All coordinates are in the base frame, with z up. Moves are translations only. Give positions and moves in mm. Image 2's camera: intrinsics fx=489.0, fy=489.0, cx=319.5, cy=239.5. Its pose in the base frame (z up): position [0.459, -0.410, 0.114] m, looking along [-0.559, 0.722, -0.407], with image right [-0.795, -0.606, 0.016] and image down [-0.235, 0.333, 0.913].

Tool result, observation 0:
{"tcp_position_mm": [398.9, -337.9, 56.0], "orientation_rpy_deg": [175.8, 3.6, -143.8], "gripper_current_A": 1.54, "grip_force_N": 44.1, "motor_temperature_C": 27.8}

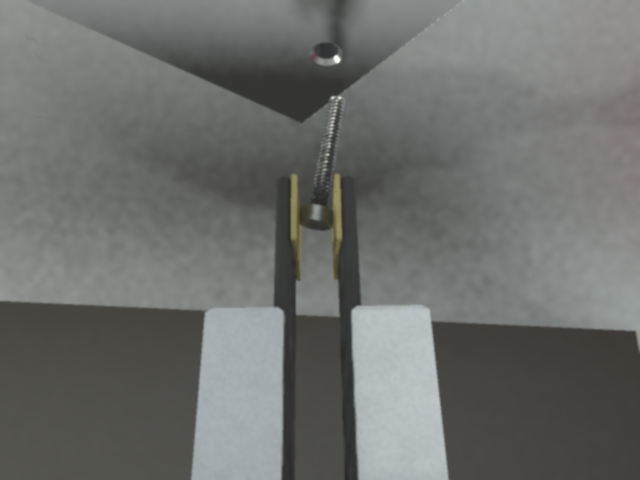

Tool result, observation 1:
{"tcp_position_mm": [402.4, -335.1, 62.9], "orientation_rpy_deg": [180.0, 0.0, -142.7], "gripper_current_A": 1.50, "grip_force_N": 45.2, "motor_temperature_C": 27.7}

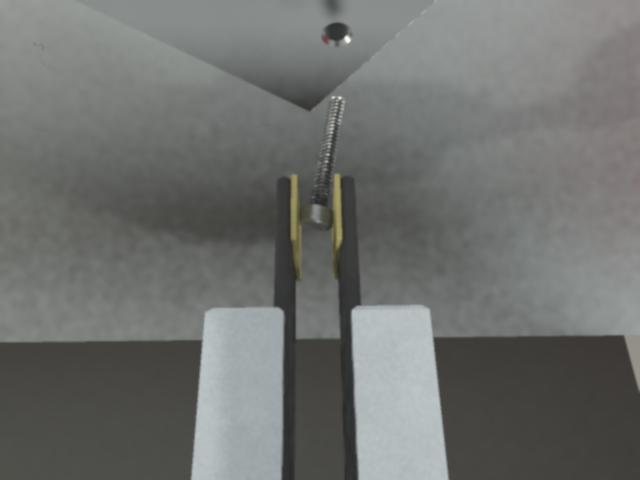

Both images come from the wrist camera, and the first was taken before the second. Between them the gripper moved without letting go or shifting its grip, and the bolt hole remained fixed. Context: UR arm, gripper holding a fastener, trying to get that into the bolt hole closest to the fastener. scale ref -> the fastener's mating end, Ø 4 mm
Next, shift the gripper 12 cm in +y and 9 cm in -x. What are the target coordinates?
[312.4, -215.1, 62.9]
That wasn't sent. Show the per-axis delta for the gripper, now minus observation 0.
[3.5, 2.8, 6.9]
